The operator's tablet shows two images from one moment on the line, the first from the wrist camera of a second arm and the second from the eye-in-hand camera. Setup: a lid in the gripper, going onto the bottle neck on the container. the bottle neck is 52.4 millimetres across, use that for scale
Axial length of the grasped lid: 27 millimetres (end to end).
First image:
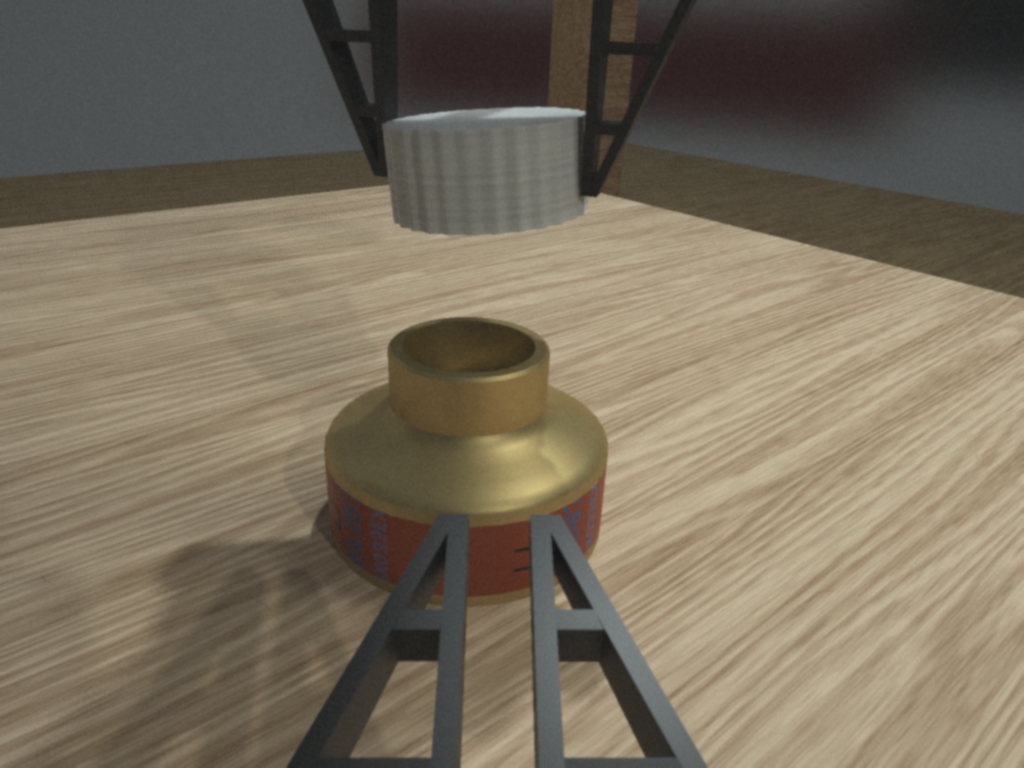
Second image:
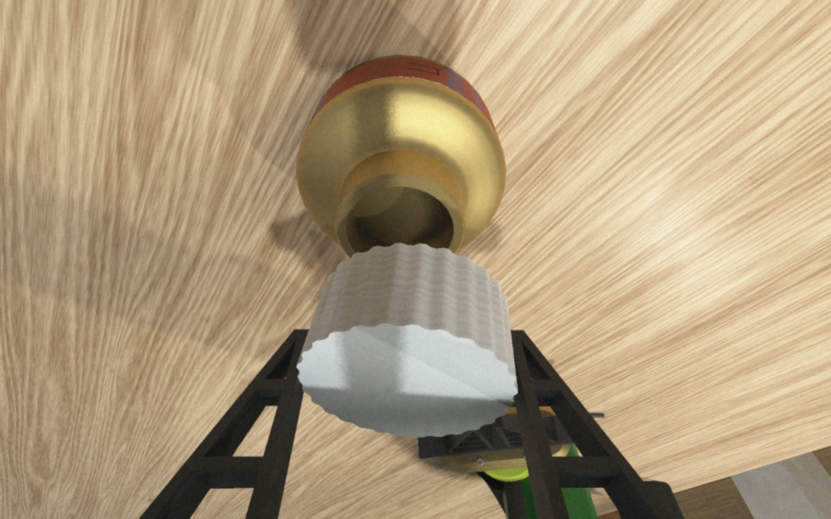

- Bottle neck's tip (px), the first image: [469, 344]
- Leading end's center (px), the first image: [490, 211]
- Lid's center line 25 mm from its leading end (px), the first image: [484, 123]
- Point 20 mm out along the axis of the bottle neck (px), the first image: [470, 285]
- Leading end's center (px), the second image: [413, 312]
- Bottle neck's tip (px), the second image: [400, 232]
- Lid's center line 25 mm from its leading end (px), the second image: [406, 385]
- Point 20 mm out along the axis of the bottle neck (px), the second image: [398, 267]
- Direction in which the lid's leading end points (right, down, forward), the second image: [0.08, -0.68, 0.73]
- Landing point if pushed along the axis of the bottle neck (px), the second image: [413, 228]
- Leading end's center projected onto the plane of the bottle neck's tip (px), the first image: [487, 344]
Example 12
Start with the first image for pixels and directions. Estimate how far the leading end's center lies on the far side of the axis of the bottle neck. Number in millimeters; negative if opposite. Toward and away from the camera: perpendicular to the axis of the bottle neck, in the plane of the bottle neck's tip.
0.4
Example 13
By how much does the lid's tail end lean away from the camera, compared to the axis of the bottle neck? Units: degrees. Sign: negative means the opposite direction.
1
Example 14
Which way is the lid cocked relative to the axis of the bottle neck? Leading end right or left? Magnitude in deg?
Right, 5 deg
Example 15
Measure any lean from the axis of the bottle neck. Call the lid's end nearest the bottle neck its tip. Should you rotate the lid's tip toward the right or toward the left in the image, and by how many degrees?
Toward the left, 5°
